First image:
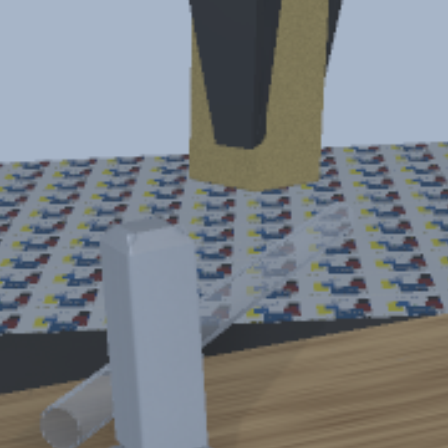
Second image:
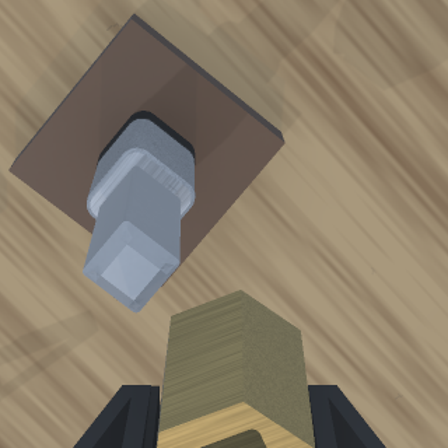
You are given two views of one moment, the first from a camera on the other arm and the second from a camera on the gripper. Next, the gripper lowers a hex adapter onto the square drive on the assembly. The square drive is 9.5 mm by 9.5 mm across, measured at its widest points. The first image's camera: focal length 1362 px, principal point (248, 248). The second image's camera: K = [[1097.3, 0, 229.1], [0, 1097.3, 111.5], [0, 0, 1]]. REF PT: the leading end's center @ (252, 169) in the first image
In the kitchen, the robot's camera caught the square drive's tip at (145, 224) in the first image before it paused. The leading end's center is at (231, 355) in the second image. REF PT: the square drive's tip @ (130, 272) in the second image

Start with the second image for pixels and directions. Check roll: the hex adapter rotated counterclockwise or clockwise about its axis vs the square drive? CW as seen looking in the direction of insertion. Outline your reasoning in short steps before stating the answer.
Across its leading end, its midline runs from (167, 379) to (296, 330)
Matched to the square drive, that would run from (187, 401) to (276, 306)
So it's rolled about 27° clockwise
Answer: clockwise
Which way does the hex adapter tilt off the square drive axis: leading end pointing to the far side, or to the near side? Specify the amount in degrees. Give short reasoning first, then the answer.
If it were straight, the hex adapter would be seen about 25° from end-on
It's seen about 31° from end-on
Its tail end leans 31 - 25 = 6° to the far side, so its leading end points to the near side
Answer: near side, 6 degrees
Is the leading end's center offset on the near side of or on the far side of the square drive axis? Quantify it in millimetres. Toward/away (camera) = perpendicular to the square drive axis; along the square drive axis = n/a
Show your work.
The second image: leading end at (231, 355), square drive at (130, 272)
The first image: leading end at (252, 169), square drive at (145, 224)
Let g be the gap along the axis, d the offset away from the second image's camera, and s the offset to the right in the second image
s ≈ 13.2 mm
In the second image it looks 8.7 mm out along the axis: 0.35 g + 0.93 d - 0.12 s = 8.7
In the first image it looks 6.2 mm out along the axis: 0.96 g - 0.13 d + 0.24 s = 6.2
Solving: g = 4.4 mm, d = 9.4 mm
Answer: far side, 9.4 mm
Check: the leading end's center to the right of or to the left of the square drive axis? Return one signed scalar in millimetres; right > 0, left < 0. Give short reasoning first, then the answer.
Leading end at (231, 355), square drive at (130, 272)
Gap along the axis ≈ 4.4 mm
Pushed straight on, it lands at (230, 340)
Its miss has a component of 100.7 px right
Scale that way ≈ 7.61 px/mm
Offset = 100.7 / 7.61 = 13.2 mm
Answer: 13.2
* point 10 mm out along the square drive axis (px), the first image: (139, 147)
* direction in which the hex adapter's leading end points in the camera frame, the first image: [-0.03, 0.93, 0.36]
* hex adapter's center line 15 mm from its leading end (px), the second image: (231, 422)
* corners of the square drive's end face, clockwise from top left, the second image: (125, 232), (172, 268), (135, 311), (88, 276)
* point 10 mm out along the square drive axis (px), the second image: (126, 301)
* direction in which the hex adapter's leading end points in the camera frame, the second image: [0.00, -0.31, 0.95]
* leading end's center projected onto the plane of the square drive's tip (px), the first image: (254, 202)
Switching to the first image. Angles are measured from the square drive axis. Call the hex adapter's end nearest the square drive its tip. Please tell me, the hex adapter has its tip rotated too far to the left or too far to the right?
Too far to the left.
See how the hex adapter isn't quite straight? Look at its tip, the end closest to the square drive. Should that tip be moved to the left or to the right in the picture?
Right
